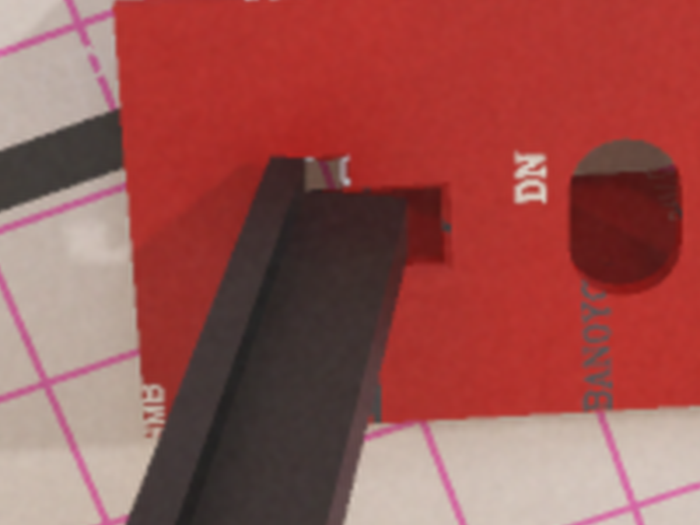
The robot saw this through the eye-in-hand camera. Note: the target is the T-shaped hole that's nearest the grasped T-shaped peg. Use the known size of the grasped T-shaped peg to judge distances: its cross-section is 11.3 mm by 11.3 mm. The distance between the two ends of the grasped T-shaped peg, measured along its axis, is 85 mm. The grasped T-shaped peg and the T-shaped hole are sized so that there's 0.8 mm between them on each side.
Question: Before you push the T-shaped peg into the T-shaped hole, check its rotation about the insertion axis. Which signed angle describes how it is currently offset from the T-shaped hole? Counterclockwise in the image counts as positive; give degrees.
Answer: -3°

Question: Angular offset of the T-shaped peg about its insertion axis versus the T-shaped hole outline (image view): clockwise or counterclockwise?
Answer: clockwise

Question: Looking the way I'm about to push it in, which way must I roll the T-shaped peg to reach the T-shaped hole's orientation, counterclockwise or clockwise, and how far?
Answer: Counterclockwise, 3°.

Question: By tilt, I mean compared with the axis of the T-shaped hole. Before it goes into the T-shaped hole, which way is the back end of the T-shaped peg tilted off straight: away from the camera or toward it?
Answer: The back end is tilted 2° away from the camera.

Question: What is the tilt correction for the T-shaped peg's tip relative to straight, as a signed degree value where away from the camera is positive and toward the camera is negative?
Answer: +2°

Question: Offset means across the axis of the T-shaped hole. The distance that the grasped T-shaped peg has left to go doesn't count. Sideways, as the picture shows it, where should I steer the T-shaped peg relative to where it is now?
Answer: Further right

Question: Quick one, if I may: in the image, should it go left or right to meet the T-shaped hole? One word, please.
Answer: right

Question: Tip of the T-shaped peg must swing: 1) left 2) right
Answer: 1

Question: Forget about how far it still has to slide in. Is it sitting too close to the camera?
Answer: Yes

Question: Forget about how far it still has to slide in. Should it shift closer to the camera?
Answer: No

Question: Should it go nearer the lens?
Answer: No
